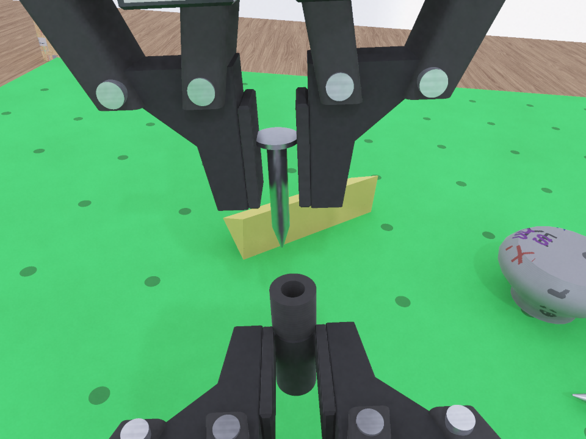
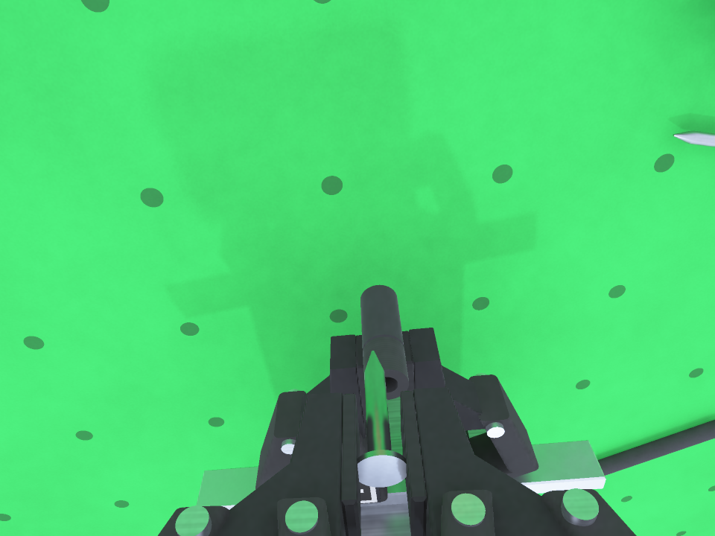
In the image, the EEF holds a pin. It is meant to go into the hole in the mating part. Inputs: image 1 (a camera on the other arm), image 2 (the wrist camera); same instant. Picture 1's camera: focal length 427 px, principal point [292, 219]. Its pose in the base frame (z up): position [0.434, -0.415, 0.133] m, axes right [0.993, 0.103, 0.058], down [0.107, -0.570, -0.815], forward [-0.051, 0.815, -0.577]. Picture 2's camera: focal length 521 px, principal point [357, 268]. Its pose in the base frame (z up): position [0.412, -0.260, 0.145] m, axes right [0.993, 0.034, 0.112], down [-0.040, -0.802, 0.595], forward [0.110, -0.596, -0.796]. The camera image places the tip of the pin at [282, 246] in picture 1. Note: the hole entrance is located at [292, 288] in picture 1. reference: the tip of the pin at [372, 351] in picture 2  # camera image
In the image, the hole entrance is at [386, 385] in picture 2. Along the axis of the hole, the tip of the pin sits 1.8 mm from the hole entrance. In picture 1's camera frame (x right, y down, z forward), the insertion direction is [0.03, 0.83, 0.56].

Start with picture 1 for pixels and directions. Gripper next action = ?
Move the pin 2 mm right and 12 mm to the near side. Then push it straight in.
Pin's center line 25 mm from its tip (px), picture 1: [276, 147]
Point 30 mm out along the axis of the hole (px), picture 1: [287, 159]
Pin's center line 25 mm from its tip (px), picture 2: [380, 458]
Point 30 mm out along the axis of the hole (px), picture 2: [398, 515]
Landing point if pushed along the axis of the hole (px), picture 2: [372, 345]
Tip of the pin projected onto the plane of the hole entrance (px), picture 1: [282, 252]
